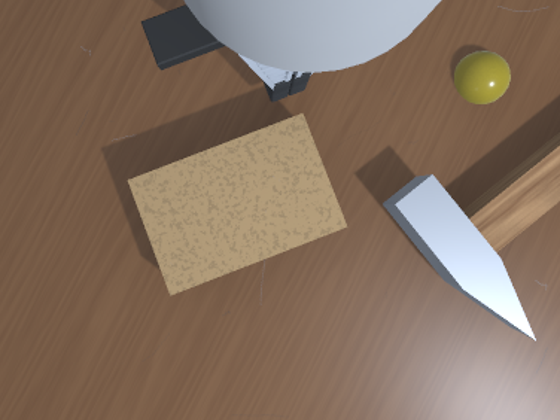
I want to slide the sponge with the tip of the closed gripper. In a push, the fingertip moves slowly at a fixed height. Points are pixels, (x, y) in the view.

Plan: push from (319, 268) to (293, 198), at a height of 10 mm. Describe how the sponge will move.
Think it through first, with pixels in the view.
In the view, it goes mostly up.
The center of mass is at (238, 203).
The push's line passes right of the center of mass.
Pushing up, right of the center of mass, turns it counterclockwise.
Answer: It slides, and turns counterclockwise by about 20° (seen from above).
